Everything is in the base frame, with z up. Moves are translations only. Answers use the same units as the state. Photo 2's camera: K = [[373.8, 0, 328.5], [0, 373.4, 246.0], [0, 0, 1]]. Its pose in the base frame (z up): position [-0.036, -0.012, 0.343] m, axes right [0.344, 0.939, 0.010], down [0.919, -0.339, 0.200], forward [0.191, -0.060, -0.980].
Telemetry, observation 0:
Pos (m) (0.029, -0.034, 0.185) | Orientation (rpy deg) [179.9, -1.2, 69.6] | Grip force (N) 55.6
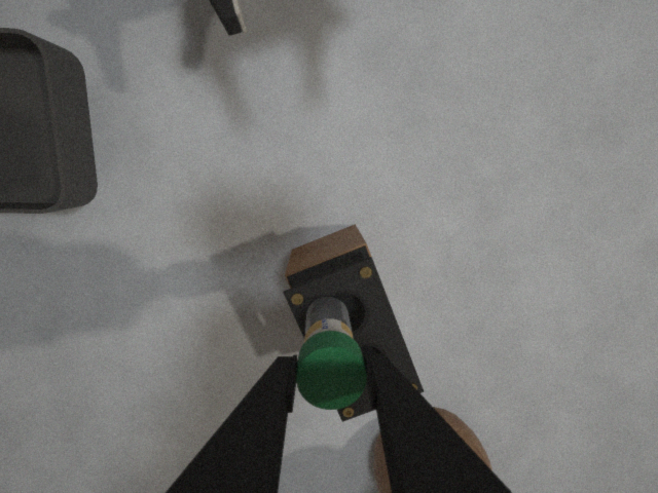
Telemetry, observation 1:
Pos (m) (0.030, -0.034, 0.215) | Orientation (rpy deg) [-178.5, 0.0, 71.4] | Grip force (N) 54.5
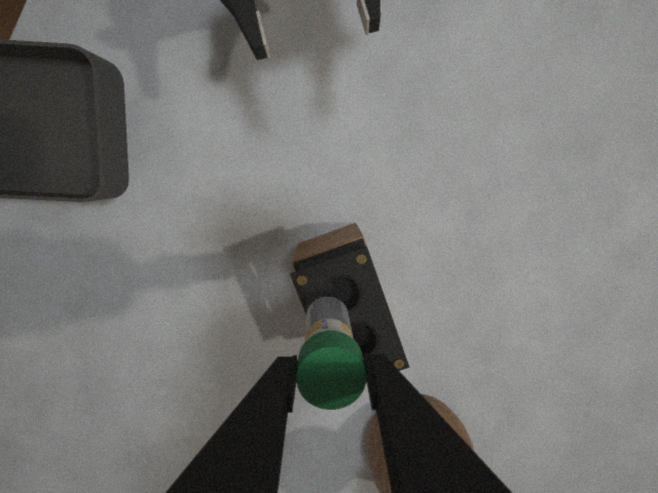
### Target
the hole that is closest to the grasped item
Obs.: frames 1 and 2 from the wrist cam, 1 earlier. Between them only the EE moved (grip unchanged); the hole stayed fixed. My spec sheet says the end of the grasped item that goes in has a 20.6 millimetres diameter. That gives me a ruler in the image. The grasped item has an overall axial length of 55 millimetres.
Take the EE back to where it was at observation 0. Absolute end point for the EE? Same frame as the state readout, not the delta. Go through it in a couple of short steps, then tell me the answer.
Now at (0.030, -0.034, 0.215)
Move by (-0.001, 0.000, -0.030)
x: 0.030 - 0.001 = 0.029
y: -0.034 + 0.000 = -0.034
z: 0.215 - 0.030 = 0.185
So: (0.029, -0.034, 0.185)
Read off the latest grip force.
54.5 N
